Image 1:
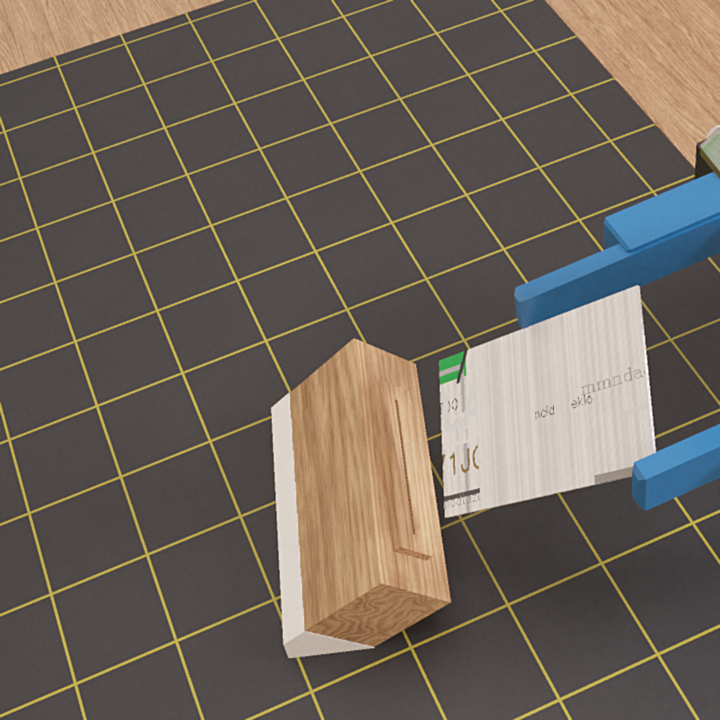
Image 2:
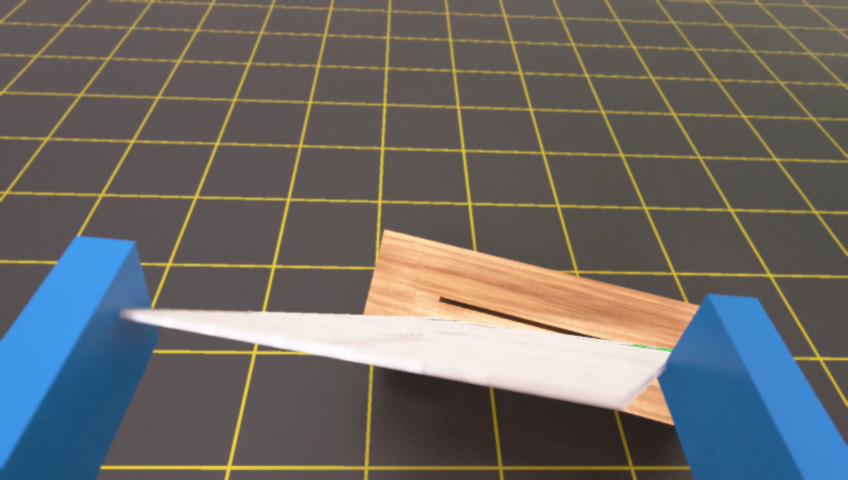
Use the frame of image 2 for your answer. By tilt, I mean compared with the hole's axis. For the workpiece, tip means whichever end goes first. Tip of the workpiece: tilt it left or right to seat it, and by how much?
Left by 17°

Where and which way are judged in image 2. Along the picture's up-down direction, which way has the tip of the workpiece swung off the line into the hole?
Downward

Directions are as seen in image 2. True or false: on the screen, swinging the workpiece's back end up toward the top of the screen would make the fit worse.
True

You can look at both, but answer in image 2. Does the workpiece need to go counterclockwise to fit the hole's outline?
No
